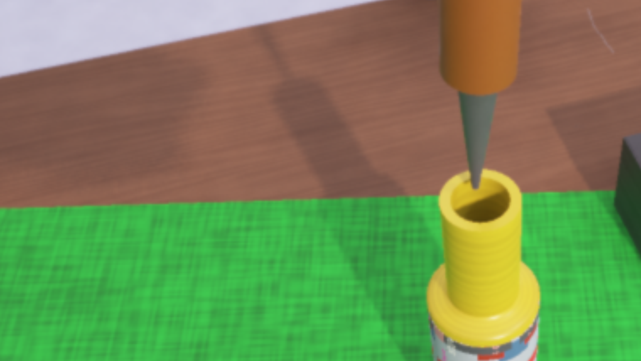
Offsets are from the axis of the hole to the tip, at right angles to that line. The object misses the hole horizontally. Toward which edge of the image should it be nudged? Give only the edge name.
right
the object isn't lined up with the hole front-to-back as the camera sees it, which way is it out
back, away from the camera
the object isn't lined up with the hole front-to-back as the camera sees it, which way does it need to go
forward, toward the camera
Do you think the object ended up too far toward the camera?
No
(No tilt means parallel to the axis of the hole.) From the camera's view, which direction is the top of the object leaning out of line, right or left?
Right
